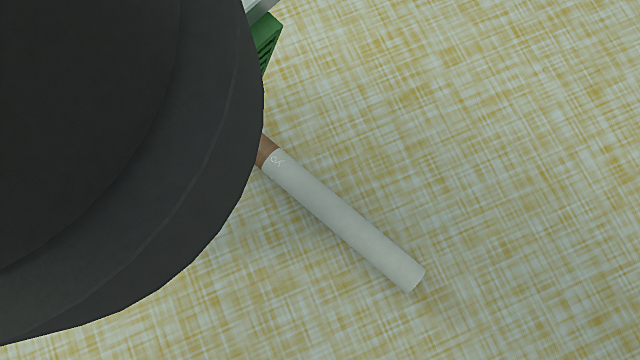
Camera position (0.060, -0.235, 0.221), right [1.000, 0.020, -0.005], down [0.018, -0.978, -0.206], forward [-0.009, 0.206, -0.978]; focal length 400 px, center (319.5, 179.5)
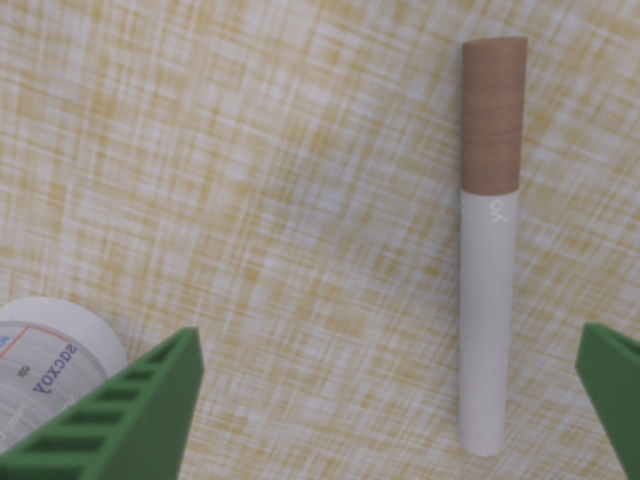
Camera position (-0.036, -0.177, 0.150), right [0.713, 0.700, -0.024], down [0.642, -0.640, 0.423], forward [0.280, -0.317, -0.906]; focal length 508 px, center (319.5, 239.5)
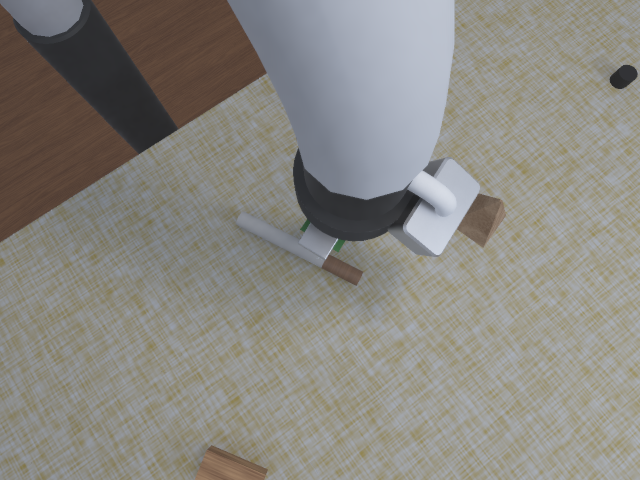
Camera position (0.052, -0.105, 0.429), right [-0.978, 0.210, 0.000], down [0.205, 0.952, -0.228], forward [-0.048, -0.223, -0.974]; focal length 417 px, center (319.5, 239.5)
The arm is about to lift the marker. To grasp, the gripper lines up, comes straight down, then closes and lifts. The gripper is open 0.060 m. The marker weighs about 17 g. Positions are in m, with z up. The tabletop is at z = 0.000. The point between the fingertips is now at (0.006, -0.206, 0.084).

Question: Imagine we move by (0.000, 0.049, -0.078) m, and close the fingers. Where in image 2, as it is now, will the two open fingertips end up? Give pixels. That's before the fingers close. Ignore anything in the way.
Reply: (382, 68) and (608, 62)

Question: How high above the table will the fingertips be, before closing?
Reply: 0.006 m

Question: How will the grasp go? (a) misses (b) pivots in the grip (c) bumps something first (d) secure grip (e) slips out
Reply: d
